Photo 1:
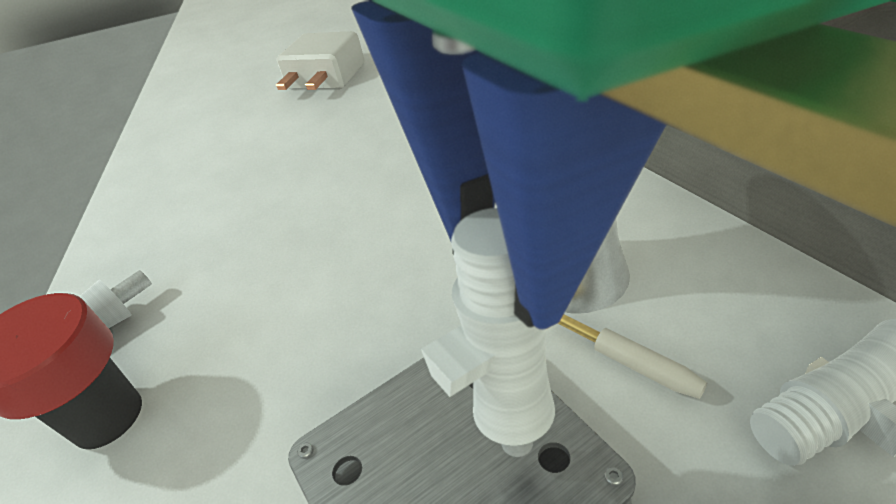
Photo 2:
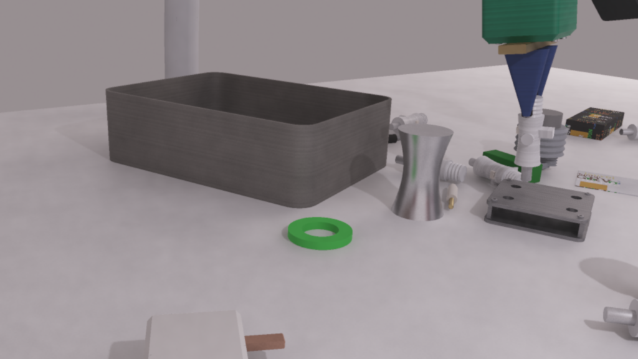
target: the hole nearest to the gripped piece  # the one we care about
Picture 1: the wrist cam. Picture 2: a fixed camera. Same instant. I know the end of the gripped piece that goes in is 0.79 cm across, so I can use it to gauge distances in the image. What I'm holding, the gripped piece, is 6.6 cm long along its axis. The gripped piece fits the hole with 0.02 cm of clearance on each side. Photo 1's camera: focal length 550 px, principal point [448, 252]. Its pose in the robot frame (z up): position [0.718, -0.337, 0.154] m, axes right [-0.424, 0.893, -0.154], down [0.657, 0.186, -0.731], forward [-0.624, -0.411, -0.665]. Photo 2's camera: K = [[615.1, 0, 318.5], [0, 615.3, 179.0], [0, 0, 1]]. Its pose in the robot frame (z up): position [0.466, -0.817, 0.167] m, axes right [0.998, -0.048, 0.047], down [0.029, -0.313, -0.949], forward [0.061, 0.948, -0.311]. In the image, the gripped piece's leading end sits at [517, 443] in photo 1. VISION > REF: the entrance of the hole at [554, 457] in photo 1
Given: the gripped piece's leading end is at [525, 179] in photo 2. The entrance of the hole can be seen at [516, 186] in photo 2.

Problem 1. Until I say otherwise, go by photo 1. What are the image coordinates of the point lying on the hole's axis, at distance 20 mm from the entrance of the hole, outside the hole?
[551, 416]
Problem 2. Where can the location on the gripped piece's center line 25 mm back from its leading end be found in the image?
[510, 378]
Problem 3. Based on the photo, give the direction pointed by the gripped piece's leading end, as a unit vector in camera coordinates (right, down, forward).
[0.14, 0.79, 0.60]
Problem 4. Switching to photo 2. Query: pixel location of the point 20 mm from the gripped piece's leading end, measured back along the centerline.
[527, 155]
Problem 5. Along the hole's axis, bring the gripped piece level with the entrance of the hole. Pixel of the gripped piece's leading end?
[524, 190]
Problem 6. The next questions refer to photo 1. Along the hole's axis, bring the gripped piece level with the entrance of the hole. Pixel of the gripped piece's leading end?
[519, 459]
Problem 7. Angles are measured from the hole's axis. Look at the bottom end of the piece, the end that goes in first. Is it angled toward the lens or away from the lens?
toward
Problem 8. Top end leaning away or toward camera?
away
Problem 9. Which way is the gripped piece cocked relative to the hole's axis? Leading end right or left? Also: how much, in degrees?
1° left
